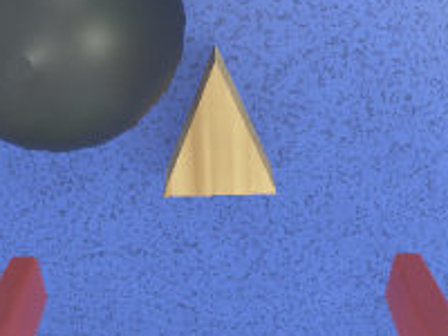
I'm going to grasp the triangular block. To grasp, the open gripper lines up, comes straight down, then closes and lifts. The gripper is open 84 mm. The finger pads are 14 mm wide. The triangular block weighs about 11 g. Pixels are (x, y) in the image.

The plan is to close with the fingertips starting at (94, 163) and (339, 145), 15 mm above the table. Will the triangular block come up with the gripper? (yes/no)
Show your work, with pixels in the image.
Way in: clear.
The fingers overlap it by 5 mm from their tips.
Width at the pads: 32 mm
Once gripped, the pads press on it about 20° from head-on.
Weight: about 11 g
Center of mass: (218, 140), 3 mm horizontally from the middle of where it's gripped
The pads can hold that.
Answer: yes
